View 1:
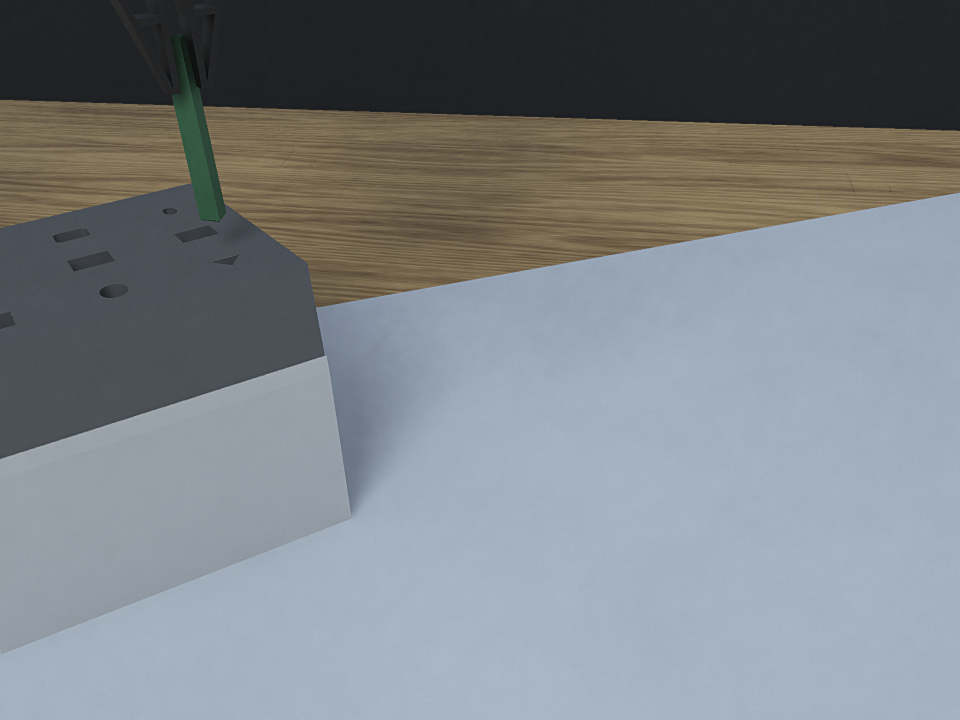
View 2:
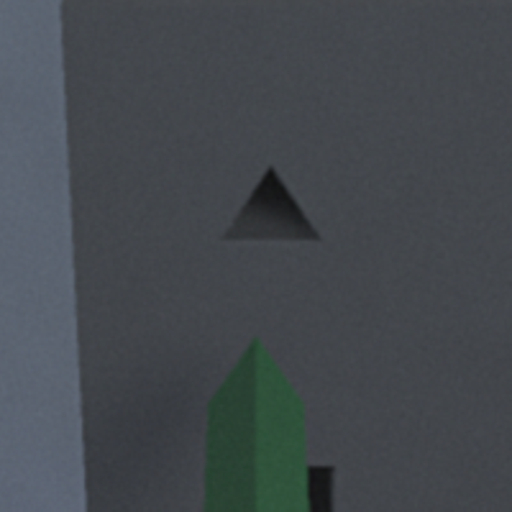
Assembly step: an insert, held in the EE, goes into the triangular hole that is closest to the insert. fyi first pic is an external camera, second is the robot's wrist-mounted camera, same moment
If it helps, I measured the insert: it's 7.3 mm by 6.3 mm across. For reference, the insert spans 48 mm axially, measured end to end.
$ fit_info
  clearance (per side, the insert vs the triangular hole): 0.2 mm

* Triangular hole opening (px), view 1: [227, 260]
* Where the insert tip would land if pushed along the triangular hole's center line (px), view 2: [256, 296]
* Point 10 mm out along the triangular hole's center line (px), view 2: [271, 298]
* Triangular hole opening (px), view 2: [270, 216]
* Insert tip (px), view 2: [256, 377]
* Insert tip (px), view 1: [215, 219]
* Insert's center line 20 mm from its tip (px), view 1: [199, 146]
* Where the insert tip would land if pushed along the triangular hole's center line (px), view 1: [223, 252]
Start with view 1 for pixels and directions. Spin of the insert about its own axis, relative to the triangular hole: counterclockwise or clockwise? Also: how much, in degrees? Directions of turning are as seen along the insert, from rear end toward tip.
0 degrees
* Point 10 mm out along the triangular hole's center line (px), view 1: [219, 224]
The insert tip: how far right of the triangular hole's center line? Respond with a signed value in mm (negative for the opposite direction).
-0.6
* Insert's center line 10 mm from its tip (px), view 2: [256, 475]
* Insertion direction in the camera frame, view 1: [0.11, 0.90, 0.43]
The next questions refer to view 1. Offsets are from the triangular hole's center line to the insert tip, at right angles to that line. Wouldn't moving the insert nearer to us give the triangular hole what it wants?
Yes
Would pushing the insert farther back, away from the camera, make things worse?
Yes
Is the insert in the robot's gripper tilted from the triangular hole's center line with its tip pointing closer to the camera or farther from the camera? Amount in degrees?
0 degrees
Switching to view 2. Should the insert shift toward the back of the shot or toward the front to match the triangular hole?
Toward the front
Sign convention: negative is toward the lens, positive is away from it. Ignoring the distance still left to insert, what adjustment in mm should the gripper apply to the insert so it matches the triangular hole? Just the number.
-7.6
